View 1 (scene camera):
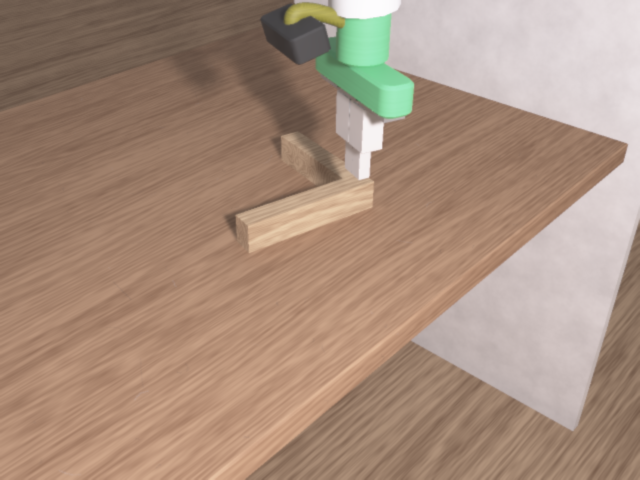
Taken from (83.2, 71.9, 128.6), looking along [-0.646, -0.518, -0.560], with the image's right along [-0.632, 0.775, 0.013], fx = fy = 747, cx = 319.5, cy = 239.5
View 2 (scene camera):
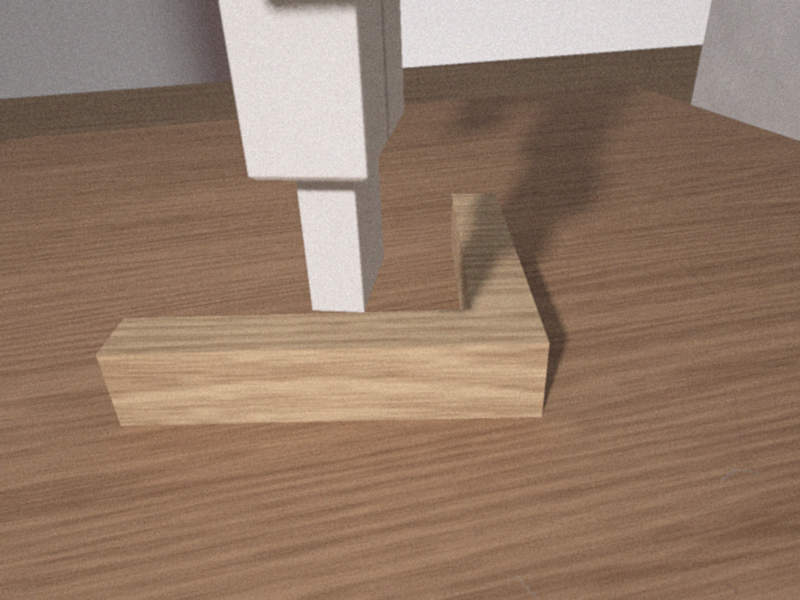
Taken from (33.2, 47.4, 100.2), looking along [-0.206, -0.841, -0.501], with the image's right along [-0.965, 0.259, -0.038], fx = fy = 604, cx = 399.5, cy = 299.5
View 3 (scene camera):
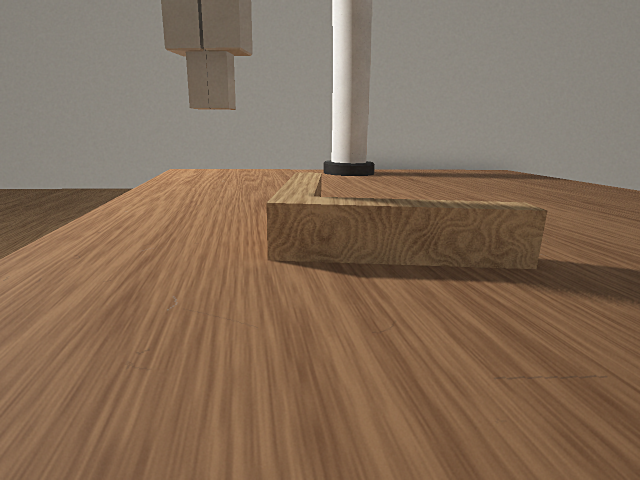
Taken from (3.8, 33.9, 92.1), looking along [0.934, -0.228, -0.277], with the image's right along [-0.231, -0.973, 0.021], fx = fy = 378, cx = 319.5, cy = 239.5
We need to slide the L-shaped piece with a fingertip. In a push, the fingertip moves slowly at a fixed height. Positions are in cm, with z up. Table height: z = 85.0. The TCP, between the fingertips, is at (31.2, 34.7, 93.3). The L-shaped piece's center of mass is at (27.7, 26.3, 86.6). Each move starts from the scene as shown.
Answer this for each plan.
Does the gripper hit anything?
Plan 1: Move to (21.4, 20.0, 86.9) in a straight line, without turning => Yes.
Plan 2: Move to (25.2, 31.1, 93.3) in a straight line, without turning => No.
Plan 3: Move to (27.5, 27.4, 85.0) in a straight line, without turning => Yes.
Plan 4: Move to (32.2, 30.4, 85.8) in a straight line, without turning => Yes.
